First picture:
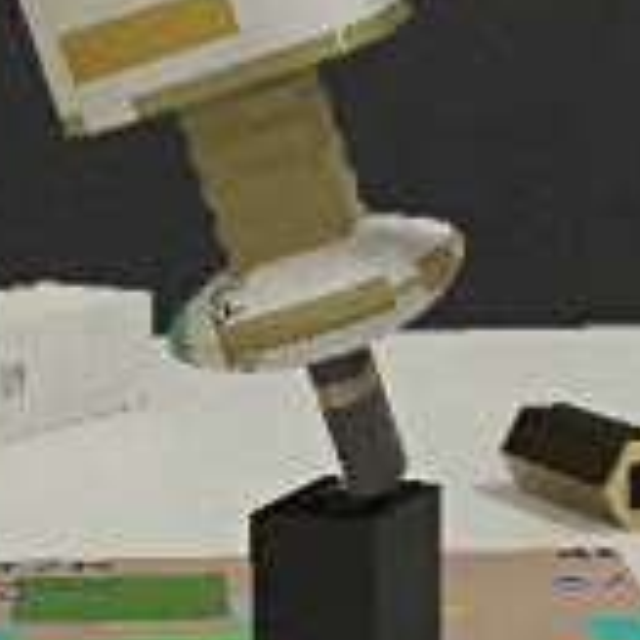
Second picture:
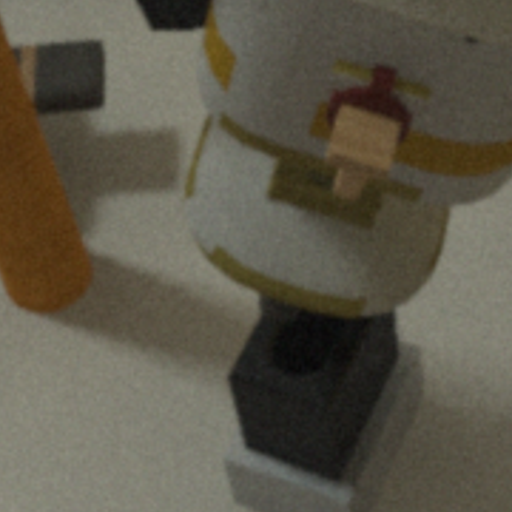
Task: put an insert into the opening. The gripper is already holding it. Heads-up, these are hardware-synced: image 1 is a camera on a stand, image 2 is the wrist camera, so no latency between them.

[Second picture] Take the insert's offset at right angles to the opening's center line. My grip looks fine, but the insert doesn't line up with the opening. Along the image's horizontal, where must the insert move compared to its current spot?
To the right of it.
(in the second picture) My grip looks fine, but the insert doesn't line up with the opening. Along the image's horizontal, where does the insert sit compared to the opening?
To the left of it.
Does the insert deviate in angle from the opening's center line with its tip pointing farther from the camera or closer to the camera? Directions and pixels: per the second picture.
farther
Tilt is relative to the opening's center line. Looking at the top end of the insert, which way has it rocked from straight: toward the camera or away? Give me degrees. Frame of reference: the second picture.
Toward the camera, 3°
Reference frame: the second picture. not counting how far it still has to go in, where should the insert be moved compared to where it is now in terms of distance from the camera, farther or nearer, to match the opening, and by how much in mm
nearer, 4.9 mm
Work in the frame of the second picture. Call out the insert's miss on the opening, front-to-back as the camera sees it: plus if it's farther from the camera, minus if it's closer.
+4.9 mm
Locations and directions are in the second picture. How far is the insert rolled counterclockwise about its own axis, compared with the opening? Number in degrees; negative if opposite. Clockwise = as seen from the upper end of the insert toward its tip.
12
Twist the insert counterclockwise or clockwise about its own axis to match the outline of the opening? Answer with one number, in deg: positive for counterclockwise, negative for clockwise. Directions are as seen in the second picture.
-12
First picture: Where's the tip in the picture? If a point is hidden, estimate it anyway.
(380, 480)
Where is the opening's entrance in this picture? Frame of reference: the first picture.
(347, 495)
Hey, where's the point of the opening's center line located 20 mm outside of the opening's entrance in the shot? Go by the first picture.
(344, 292)
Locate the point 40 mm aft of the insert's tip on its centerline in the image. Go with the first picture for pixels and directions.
(247, 86)
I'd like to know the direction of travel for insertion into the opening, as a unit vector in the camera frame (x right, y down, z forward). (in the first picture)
[0.02, 0.99, 0.17]
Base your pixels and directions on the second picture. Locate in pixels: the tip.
(284, 284)
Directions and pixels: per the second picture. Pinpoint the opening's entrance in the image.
(311, 326)
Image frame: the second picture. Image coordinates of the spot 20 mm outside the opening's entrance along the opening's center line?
(295, 226)
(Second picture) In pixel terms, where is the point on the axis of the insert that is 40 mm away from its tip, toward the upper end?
(369, 63)
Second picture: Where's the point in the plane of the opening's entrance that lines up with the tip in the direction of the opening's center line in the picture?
(286, 294)
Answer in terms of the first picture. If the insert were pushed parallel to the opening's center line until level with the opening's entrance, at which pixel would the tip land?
(380, 504)
